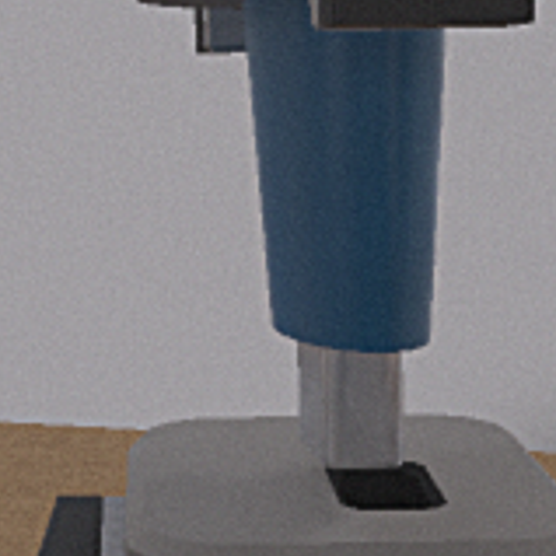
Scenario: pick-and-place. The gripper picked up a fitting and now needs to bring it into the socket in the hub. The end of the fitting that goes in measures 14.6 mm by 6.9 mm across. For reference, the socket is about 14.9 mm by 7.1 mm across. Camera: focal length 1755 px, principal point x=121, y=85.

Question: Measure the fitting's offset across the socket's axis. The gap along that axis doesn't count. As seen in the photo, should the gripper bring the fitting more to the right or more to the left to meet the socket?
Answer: It should bring it more to the right.
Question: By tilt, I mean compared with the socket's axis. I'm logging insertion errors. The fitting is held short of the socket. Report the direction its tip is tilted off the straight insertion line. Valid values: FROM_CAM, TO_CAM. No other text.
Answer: TO_CAM
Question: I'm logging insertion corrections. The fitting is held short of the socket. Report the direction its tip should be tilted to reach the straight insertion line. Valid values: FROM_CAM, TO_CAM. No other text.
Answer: FROM_CAM
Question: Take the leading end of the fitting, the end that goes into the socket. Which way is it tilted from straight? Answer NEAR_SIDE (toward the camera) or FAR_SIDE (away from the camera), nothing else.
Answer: NEAR_SIDE
